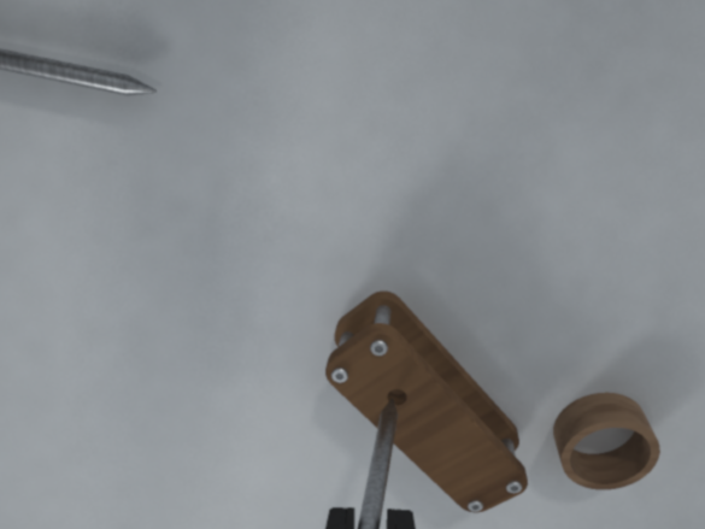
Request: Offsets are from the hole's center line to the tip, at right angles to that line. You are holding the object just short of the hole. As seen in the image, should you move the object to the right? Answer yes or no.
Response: Yes

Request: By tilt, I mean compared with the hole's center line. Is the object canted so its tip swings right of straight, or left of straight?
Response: Right

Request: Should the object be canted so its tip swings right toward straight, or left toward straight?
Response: Left
